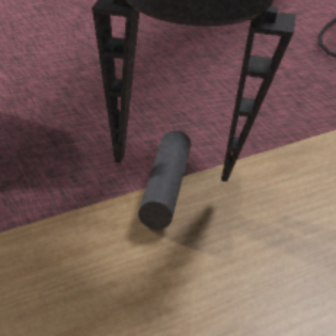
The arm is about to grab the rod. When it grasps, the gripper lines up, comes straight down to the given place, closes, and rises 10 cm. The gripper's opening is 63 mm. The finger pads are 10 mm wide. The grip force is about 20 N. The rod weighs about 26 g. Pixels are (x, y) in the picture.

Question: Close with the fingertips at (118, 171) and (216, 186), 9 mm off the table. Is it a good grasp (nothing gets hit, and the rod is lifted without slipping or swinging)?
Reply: Yes
